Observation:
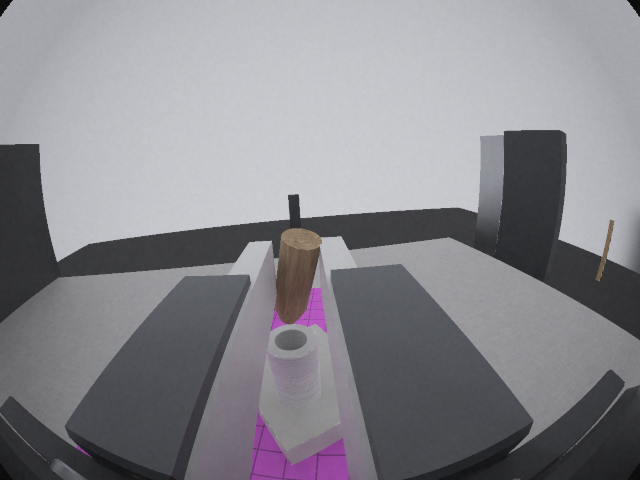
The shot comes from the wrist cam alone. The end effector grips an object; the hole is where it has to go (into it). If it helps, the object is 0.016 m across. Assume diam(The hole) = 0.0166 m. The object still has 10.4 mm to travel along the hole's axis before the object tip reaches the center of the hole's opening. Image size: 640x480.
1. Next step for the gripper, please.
Swing the object's top 10.7° to the left and 14.8° further from the camera, pivoting on its tip. Shift the object 5.0 mm nearer to the camera. Then slide it straight in.
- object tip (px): (288, 317)
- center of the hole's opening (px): (290, 339)
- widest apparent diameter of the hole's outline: 33 px
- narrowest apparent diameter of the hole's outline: 21 px
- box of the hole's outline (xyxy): [274, 329, 307, 350]
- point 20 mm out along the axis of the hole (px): (286, 306)
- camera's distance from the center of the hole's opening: 12.6 cm
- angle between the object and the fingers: 76.9°
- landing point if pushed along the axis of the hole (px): (290, 333)
